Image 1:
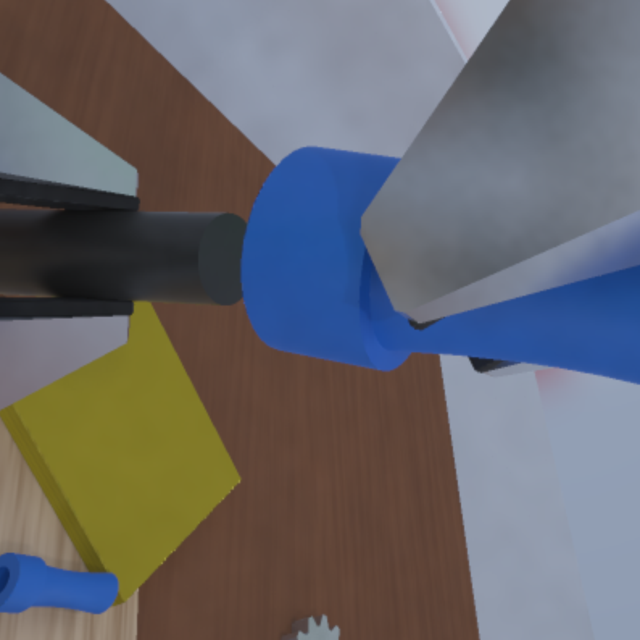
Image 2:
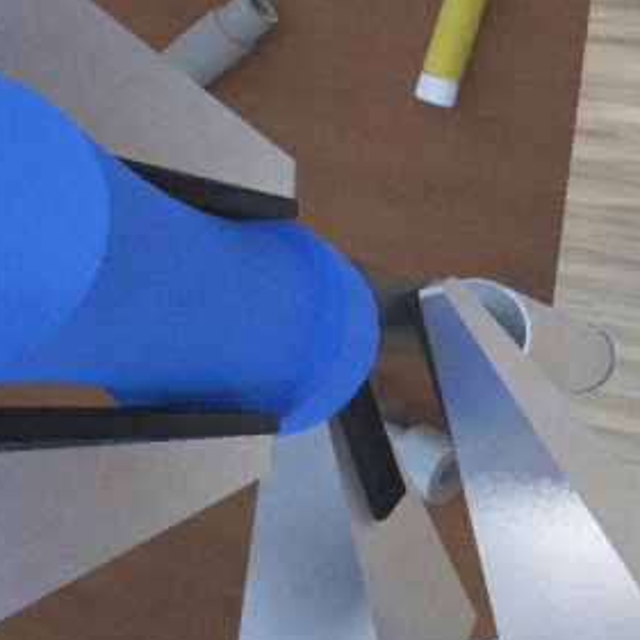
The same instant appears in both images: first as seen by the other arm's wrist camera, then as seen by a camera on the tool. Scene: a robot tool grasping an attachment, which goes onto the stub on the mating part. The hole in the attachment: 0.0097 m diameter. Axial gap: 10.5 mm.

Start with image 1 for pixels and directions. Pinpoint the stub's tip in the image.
(229, 259)

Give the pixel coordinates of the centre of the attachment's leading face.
(301, 248)

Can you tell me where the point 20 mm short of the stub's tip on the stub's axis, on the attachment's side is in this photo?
(413, 265)

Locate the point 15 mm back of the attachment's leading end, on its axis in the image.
(454, 274)

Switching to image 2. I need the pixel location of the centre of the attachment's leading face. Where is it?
(265, 332)

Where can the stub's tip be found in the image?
(318, 296)

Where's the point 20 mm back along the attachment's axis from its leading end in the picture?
(164, 300)

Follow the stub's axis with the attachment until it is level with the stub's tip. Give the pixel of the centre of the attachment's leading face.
(316, 339)

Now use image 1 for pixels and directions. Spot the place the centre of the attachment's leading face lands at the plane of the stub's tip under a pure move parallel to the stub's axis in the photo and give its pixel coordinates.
(202, 245)

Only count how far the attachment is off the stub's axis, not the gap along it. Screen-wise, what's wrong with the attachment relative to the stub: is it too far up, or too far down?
It's too far up on the screen.

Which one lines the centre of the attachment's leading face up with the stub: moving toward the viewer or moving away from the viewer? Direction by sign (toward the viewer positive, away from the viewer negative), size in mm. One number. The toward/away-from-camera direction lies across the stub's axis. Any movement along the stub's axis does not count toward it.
-4.1

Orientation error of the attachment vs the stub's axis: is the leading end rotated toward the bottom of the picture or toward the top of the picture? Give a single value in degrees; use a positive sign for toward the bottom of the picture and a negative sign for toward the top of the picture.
-7.1

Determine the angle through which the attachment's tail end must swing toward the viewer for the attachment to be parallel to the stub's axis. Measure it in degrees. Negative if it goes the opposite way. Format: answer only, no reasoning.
+1.0
